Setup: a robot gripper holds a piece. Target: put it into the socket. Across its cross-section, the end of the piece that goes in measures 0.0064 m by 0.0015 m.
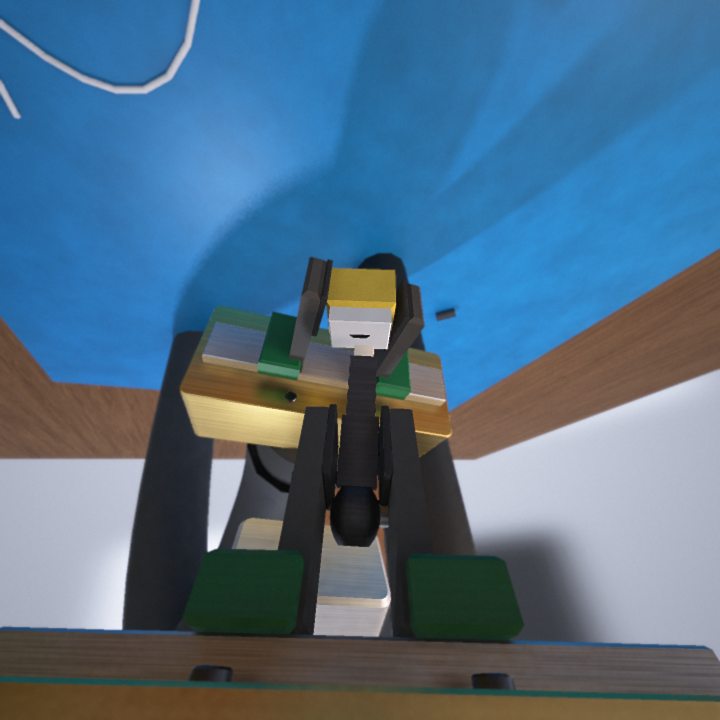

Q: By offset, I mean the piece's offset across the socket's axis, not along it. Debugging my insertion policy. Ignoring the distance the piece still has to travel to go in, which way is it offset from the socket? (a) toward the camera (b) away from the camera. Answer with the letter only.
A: b

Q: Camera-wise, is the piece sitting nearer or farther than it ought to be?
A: farther

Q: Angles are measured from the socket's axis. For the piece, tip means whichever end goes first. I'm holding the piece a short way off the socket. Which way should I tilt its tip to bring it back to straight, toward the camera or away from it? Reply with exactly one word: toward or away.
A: away

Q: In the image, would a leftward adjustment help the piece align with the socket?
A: Yes

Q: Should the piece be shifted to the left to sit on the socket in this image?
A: Yes

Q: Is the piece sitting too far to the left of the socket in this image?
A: No
